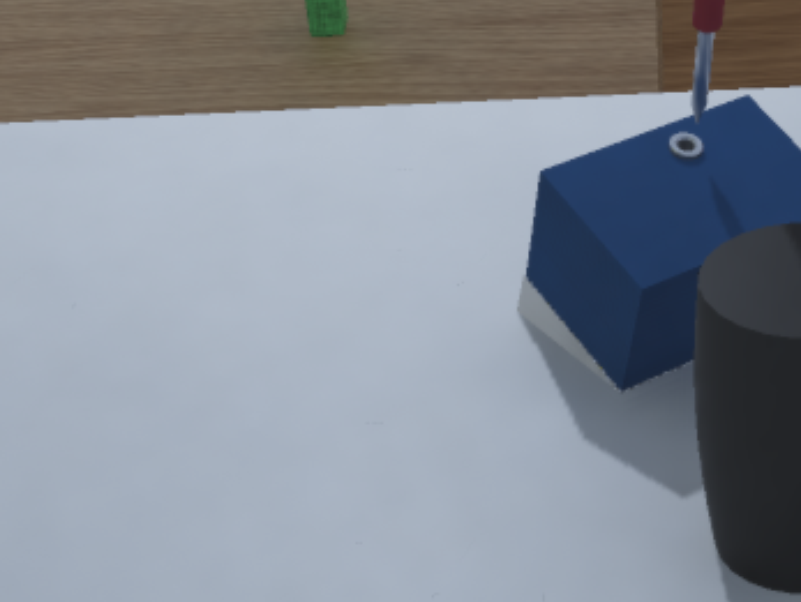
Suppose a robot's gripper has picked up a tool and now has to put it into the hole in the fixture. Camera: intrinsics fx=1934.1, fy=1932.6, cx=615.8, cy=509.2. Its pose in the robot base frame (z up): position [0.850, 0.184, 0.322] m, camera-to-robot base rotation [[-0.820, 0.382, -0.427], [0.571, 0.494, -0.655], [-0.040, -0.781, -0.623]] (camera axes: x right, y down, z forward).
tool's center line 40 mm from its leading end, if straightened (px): (719, 19)
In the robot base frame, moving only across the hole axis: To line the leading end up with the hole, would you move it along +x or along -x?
+x
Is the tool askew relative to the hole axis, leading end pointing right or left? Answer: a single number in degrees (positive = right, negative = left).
5
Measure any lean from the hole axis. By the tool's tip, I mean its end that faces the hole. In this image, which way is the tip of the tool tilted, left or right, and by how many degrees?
Right, 5 degrees
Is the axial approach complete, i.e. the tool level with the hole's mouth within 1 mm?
no
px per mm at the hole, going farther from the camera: 2.1
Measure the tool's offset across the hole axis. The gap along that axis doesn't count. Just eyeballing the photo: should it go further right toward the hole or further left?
It should go further left.
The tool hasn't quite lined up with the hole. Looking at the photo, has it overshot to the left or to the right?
It has overshot to the right.
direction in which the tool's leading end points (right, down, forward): [-0.05, 0.62, 0.79]
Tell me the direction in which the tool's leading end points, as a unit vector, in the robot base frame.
[-0.06, -0.24, -0.97]
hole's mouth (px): (686, 143)
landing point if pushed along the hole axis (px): (693, 139)
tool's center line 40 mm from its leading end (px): (707, 17)
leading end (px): (697, 122)
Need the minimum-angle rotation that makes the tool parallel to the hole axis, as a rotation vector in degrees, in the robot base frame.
[-3, -3, 1]
